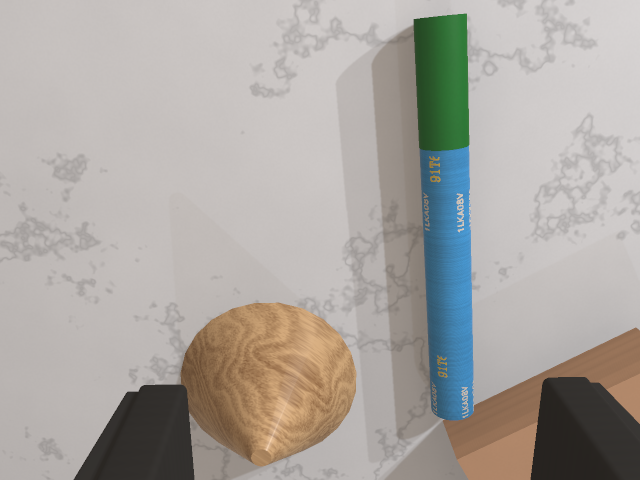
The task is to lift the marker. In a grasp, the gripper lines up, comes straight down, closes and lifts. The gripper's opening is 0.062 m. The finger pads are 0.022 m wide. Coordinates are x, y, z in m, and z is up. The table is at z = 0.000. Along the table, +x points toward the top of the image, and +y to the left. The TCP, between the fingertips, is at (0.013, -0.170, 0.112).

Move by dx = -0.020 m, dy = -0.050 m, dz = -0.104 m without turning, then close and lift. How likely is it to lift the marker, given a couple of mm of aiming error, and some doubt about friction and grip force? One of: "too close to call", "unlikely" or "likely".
too close to call
